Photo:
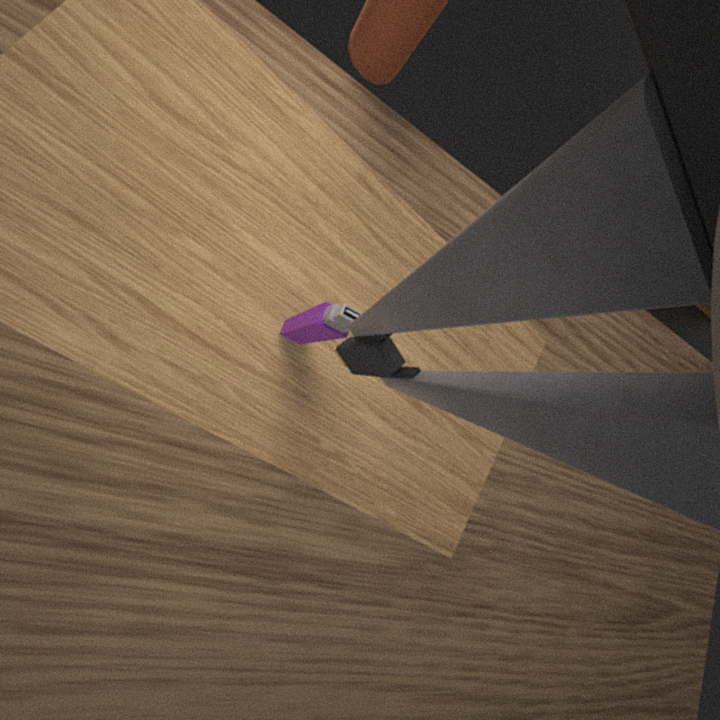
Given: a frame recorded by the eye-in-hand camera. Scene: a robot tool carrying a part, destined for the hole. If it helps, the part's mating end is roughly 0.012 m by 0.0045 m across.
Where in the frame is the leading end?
(341, 356)
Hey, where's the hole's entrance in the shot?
(353, 315)
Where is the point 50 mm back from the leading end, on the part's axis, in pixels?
(389, 355)
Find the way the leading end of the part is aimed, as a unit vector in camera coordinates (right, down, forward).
[-0.41, 0.02, 0.91]
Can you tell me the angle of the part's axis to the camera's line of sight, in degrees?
23°
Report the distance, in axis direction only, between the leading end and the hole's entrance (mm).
10 mm
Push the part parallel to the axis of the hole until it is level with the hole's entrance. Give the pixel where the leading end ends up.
(334, 356)
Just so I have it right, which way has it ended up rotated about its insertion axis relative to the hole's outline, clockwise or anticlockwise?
Clockwise
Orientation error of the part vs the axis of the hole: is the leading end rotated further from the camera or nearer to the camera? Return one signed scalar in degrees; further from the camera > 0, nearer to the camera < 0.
0
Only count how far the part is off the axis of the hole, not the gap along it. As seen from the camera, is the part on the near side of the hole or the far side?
near
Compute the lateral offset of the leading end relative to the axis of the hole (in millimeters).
27 mm
